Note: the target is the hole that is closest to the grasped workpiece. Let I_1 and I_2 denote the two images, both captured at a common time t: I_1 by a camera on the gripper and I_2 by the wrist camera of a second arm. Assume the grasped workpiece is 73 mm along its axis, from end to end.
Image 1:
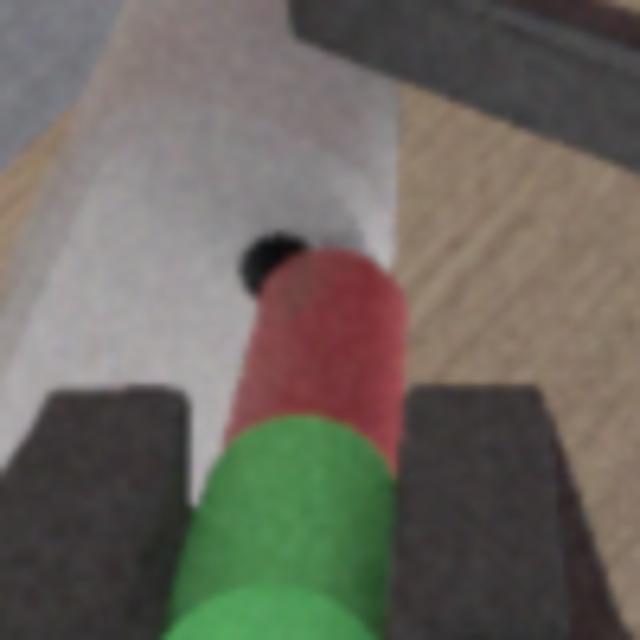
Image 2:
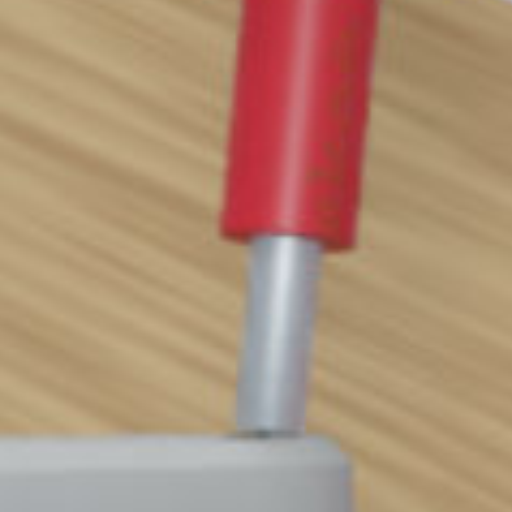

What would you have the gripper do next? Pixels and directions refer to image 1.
Tilt the grasped workpiece's rear end 7 degrees away from the camera, pivoting on its tip. Shift the grasped workpiece 4.2 mm left and 1.0 mm away from the camera. Then guide it straight in.
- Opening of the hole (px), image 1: (280, 270)
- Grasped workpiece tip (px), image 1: (341, 266)
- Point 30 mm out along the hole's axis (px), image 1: (251, 463)
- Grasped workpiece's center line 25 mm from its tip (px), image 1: (324, 372)
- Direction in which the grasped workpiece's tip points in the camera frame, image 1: [-0.09, -0.21, 0.97]
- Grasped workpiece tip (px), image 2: (268, 433)
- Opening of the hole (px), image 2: (234, 438)
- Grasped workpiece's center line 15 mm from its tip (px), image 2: (289, 220)
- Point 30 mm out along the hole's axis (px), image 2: (228, 14)
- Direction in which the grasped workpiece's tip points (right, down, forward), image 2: [-0.10, 0.99, 0.05]
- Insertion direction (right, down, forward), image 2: [0.01, 0.99, 0.11]
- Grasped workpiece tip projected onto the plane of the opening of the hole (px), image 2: (268, 439)
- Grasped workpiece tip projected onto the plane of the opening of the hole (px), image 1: (341, 264)
